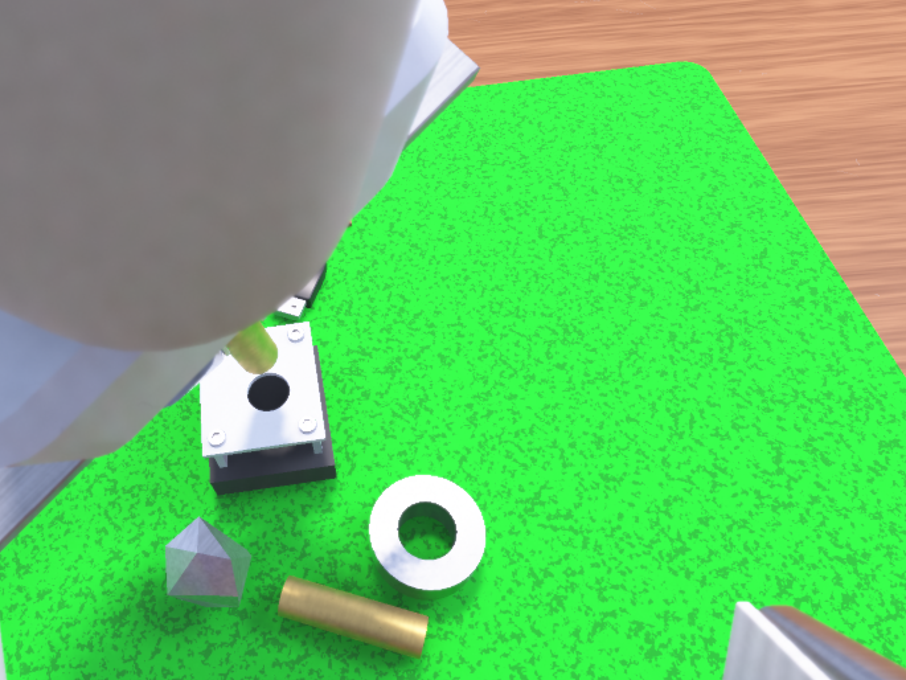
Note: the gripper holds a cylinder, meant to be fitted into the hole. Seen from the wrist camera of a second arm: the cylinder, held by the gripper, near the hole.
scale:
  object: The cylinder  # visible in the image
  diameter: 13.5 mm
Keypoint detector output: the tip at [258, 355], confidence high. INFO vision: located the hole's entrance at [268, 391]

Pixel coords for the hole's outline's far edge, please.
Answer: [262, 373]
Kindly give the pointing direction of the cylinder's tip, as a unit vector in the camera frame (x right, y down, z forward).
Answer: [0.22, 0.38, 0.90]
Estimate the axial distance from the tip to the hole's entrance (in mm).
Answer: 26 mm
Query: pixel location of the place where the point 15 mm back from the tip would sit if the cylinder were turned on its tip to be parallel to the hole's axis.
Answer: [251, 330]
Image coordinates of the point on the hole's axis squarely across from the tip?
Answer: [257, 355]
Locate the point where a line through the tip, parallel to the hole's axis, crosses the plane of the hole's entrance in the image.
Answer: [269, 391]
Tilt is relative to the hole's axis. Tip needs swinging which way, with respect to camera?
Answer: Toward the camera.
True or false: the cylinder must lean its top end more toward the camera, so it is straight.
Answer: False
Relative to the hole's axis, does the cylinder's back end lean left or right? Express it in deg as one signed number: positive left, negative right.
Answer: 10.3
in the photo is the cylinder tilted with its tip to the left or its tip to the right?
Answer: right
